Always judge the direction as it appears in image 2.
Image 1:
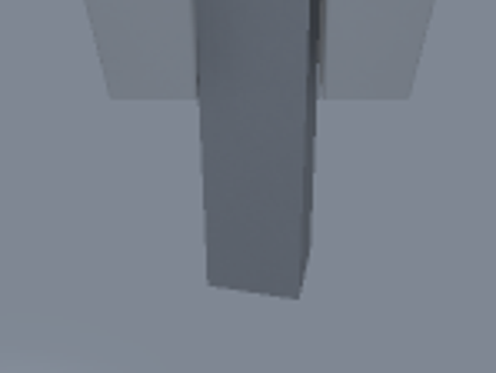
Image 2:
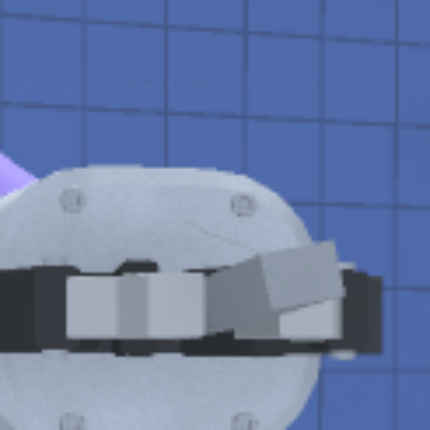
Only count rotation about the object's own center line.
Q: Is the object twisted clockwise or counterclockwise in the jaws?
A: Counterclockwise

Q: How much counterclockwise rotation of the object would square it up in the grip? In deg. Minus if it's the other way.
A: -12
